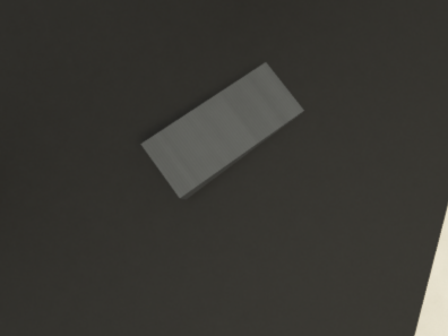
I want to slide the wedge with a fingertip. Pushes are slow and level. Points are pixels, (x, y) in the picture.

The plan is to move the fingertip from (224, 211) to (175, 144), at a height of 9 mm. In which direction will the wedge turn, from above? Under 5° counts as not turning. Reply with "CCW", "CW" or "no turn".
CW
